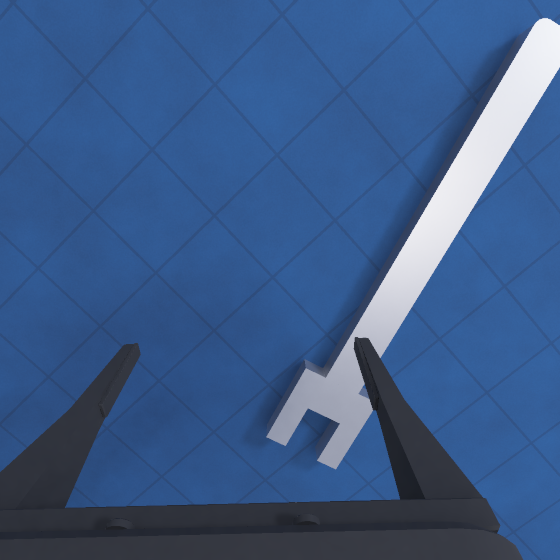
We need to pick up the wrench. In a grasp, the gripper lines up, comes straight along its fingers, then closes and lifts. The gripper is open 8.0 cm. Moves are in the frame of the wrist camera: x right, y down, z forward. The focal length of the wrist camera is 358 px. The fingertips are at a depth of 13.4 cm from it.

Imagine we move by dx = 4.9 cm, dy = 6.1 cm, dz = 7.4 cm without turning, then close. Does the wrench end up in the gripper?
No.
